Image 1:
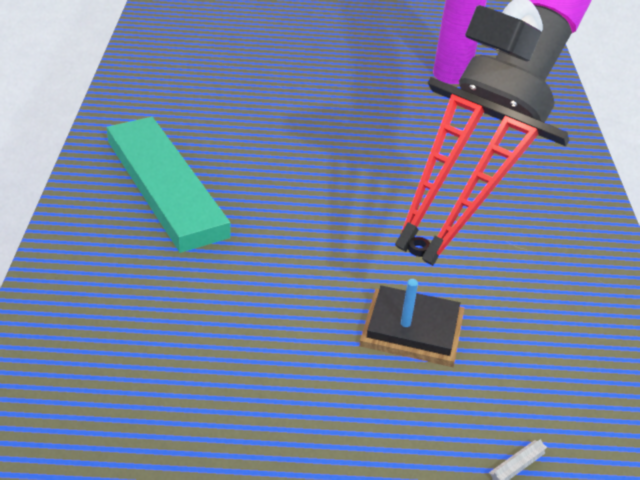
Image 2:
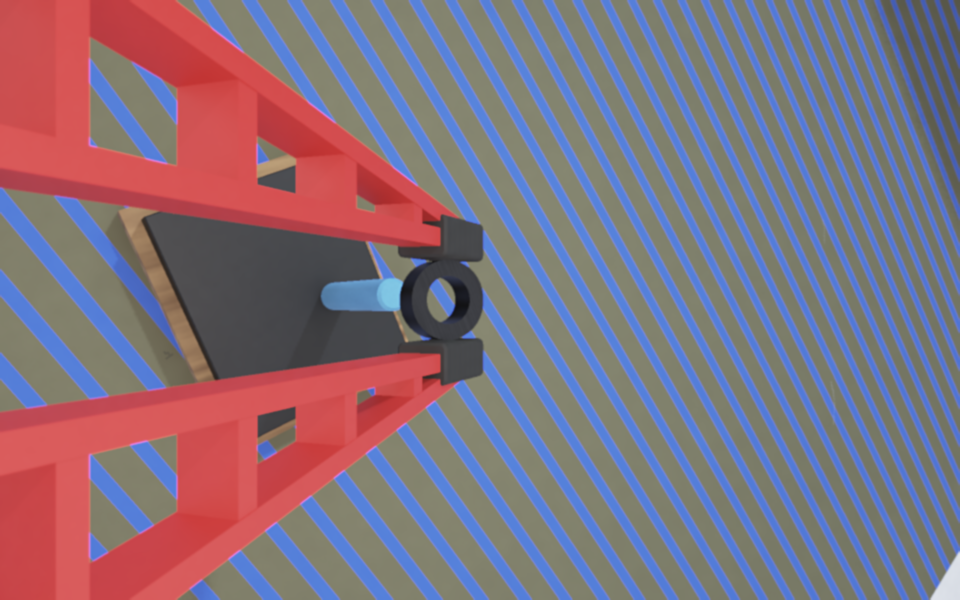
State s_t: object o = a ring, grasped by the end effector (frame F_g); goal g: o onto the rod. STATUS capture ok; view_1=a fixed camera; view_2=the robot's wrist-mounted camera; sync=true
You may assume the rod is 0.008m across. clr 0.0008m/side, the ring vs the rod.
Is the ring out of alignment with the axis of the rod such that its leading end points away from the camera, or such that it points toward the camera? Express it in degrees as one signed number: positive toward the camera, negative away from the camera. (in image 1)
0
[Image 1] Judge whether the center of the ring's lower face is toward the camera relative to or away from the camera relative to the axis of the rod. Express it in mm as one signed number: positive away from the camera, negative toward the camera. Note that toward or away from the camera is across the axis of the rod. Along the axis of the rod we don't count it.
3.5
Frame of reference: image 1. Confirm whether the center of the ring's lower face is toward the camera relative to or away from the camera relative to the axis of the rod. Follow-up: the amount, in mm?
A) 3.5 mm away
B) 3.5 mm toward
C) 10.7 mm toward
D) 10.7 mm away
A
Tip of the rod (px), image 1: (412, 281)
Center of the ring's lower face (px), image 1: (418, 250)
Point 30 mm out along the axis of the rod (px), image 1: (418, 252)
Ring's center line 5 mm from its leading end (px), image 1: (419, 244)
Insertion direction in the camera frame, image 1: [-0.06, 0.77, 0.64]
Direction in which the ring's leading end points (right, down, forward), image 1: [-0.06, 0.77, 0.64]
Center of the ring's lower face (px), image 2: (434, 300)
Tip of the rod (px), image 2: (393, 294)
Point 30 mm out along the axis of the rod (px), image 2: (450, 293)
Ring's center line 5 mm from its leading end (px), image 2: (445, 299)
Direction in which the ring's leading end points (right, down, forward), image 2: [-0.49, 0.00, 0.87]
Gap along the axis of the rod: 29.0 mm
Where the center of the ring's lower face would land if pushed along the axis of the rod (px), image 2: (381, 300)
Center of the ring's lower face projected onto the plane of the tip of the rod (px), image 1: (413, 278)
